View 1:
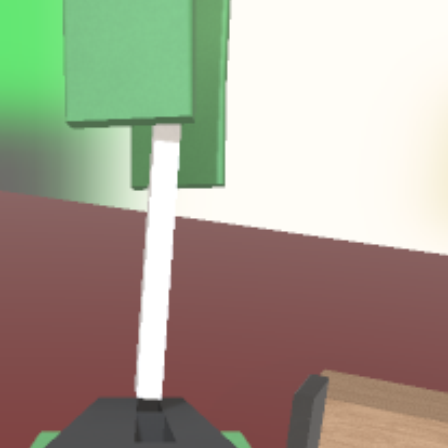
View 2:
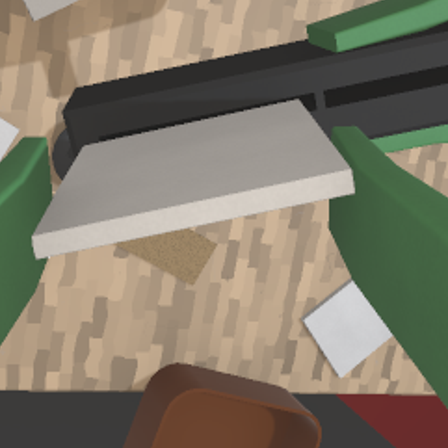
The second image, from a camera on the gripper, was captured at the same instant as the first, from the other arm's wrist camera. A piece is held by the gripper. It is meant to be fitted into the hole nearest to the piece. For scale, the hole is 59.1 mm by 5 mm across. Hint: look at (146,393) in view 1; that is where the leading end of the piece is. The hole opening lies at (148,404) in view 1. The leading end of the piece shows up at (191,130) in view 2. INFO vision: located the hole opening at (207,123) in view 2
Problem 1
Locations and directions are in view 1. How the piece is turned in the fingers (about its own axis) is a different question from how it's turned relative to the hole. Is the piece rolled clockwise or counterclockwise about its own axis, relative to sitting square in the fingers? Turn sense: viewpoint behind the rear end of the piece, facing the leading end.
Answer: Counterclockwise
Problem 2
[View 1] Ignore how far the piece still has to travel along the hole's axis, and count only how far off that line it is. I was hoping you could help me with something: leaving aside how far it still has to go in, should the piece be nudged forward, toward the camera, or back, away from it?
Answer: forward
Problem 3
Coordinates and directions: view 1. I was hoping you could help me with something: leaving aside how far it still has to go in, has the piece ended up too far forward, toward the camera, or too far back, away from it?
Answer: back
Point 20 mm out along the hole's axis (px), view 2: (209,144)
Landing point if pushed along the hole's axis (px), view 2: (191,128)
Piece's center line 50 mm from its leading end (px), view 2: (191,180)
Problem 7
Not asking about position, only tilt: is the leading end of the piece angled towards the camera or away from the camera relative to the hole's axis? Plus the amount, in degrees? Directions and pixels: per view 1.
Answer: 0°
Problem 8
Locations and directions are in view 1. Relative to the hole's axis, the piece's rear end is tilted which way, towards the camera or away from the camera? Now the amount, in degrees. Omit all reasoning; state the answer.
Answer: 0°
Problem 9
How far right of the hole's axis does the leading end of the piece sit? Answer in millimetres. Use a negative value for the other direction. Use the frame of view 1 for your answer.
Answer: -0.5
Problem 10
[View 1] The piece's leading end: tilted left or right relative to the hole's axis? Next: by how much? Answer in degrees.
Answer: Left, 4°
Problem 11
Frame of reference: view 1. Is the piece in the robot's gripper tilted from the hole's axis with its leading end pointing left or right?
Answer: Left
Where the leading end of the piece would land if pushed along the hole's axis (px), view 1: (146,403)
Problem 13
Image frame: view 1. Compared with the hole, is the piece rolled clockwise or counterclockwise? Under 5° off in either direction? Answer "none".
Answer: none
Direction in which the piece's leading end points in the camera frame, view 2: [0.02, -0.29, 0.96]
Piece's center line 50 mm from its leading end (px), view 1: (162,157)
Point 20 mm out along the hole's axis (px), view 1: (148,310)
